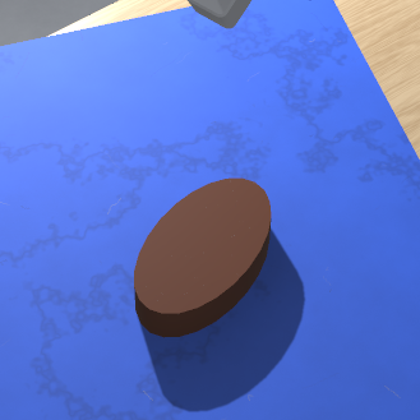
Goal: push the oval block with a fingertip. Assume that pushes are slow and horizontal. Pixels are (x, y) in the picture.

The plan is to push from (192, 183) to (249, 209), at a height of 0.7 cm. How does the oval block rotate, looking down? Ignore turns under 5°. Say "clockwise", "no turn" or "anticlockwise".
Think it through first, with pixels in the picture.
In the picture, it goes mostly right.
The center of mass is at (203, 255). Projected to the push's height, it's at (203, 261).
The push's line passes above the center of mass.
Pushing right, above the center of mass, turns it clockwise.
Answer: clockwise
